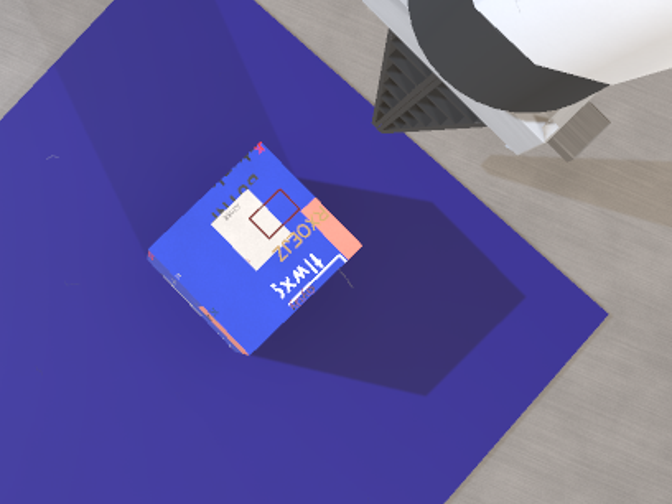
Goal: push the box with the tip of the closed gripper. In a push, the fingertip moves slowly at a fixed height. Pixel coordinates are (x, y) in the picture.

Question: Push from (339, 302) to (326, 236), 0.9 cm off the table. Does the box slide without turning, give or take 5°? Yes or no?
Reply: No
